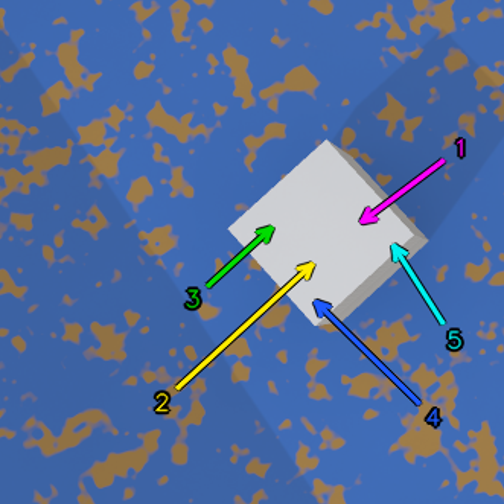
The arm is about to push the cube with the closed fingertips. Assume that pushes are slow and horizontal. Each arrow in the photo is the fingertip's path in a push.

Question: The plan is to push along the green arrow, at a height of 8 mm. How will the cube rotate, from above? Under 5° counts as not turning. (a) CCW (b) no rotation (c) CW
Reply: c
